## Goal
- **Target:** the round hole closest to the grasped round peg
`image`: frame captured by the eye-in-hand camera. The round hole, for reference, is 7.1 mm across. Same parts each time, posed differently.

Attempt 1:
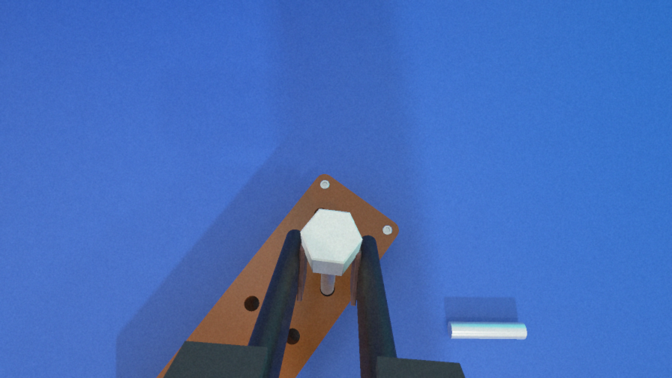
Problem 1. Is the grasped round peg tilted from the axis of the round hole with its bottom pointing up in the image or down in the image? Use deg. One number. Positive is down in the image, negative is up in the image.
9

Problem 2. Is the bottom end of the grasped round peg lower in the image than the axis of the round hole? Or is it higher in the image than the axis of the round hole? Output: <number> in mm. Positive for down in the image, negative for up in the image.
0.0

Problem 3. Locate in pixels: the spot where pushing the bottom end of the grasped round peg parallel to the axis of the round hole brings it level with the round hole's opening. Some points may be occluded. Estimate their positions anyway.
[327, 288]

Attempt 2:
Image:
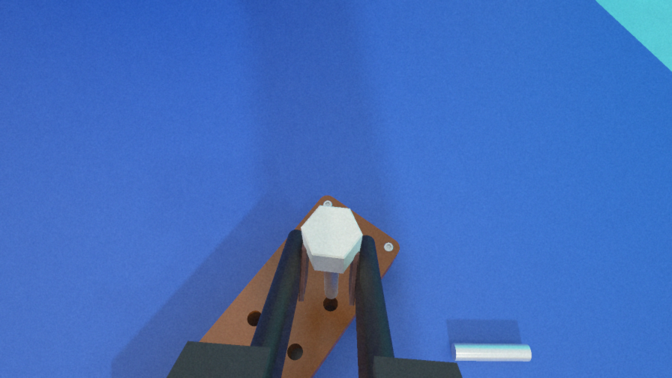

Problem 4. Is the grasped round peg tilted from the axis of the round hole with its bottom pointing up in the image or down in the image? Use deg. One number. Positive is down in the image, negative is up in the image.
2

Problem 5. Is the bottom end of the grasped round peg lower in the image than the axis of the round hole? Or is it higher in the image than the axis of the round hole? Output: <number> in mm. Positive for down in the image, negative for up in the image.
-2.8

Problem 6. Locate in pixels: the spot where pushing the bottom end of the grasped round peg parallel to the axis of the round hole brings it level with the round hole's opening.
[330, 297]

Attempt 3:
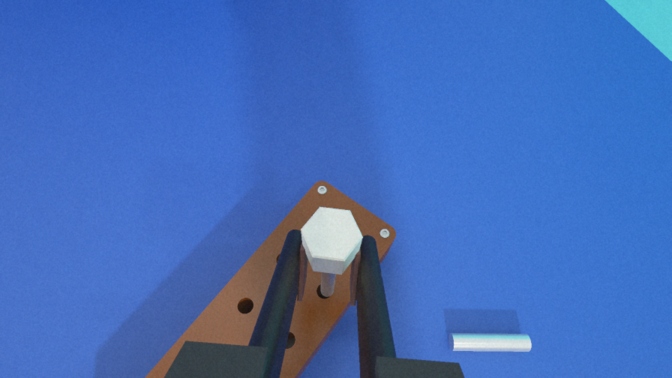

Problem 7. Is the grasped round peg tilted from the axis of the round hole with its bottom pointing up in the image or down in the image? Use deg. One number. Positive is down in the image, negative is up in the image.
0

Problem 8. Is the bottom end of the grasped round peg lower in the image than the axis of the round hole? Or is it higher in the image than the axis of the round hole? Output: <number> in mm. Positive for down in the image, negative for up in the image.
0.2

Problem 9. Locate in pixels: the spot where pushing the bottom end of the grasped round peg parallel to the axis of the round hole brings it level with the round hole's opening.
[327, 291]

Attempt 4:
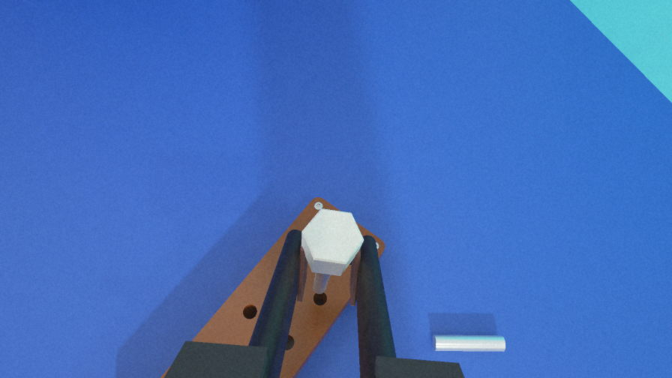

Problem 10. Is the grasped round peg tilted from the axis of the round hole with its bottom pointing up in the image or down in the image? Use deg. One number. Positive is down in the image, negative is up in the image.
0

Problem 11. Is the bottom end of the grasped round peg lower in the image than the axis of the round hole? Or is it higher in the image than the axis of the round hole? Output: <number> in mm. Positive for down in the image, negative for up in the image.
0.0

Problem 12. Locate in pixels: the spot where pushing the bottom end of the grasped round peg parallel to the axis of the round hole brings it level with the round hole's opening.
[319, 298]

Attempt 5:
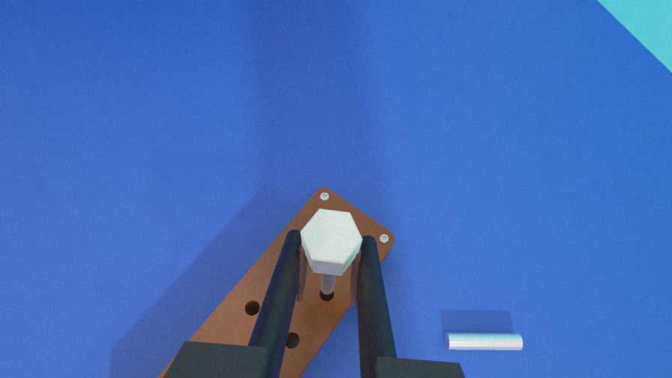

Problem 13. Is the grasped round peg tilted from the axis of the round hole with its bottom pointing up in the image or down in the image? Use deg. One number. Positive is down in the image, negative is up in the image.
0

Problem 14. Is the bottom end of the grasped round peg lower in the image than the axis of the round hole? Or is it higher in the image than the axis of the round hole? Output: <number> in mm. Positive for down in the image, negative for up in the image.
0.0

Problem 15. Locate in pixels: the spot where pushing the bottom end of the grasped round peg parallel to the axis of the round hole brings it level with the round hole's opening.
[326, 293]

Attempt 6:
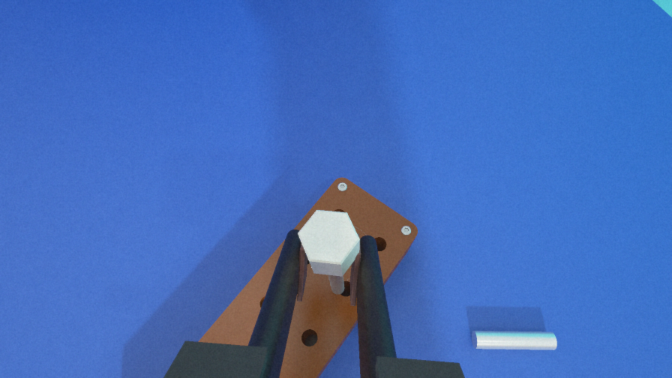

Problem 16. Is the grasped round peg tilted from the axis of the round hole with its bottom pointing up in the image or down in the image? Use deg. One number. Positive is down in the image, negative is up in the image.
0

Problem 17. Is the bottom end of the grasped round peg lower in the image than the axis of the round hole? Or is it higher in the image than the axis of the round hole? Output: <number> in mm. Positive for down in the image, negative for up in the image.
-0.2

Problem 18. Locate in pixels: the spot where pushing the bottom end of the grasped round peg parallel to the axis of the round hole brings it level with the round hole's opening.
[337, 288]

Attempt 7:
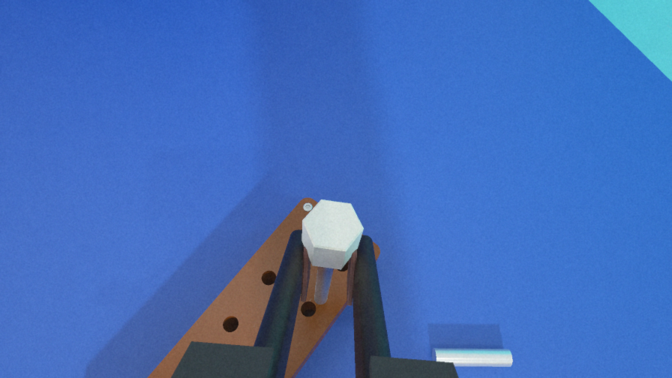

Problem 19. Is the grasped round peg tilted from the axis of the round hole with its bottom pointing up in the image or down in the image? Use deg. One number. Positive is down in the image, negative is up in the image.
6

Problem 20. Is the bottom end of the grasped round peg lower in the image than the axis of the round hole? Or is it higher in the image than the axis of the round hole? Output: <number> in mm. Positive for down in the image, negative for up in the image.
-3.3

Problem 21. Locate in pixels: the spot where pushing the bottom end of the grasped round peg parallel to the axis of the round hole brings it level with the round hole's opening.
[320, 302]

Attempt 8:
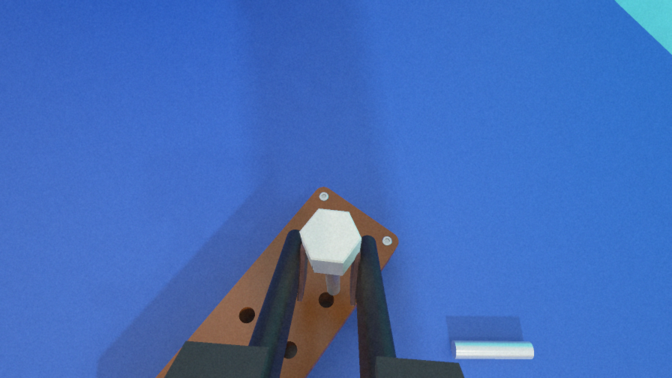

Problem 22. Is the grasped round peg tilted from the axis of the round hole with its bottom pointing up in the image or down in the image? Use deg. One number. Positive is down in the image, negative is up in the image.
0

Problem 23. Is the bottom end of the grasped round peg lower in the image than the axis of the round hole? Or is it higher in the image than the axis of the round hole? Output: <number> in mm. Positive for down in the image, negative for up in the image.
-4.5

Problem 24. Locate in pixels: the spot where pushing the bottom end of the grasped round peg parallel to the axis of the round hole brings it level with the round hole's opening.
[333, 290]
